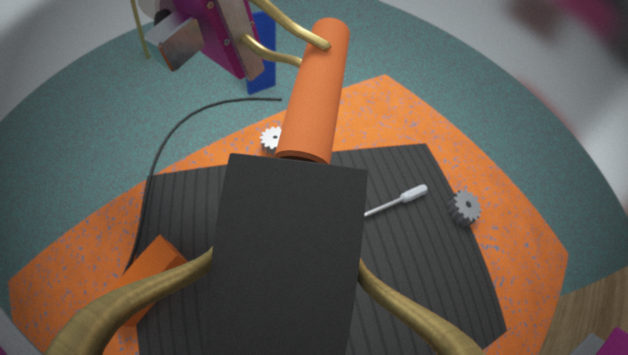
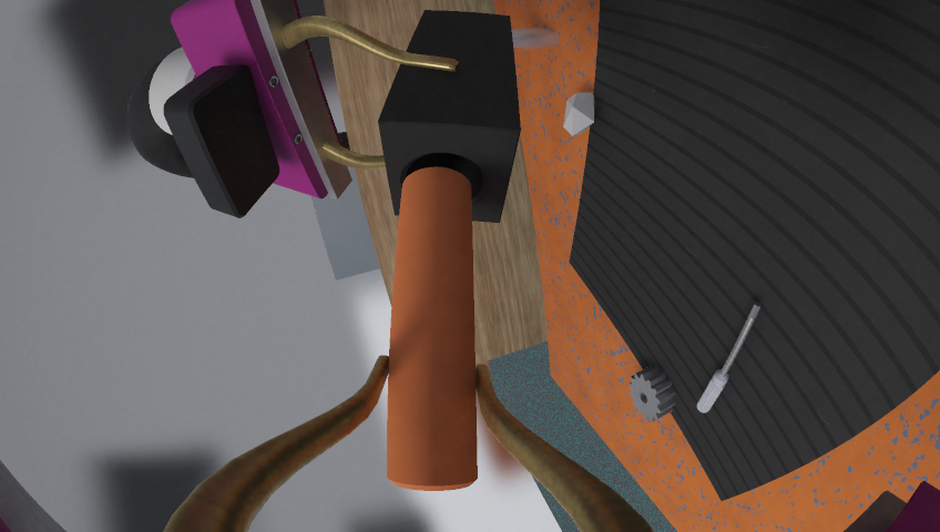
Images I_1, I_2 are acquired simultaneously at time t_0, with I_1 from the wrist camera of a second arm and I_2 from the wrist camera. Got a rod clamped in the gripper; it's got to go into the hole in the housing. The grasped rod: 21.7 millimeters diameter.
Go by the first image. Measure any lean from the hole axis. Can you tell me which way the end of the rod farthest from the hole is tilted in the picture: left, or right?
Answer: Right
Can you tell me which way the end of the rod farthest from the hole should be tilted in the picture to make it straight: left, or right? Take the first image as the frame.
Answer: Left
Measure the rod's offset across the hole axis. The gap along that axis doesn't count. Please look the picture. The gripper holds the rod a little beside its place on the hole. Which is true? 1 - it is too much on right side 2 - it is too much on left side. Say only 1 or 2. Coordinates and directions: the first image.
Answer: 2
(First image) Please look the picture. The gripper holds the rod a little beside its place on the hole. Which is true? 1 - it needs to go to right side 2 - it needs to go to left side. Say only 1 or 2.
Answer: 1
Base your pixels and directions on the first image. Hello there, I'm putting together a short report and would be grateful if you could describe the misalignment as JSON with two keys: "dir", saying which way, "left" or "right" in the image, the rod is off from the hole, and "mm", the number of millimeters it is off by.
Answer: {"dir": "left", "mm": 2.6}
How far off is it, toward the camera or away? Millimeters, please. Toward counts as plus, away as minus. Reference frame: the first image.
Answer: +1.8 mm
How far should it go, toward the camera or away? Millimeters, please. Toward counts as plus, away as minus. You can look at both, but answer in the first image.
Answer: -1.8 mm
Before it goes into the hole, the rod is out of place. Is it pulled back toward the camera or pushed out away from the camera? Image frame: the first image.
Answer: Pulled back
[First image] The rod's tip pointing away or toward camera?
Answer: toward
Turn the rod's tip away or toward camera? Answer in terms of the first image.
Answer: away
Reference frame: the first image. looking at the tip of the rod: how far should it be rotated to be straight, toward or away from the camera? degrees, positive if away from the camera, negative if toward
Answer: +4°
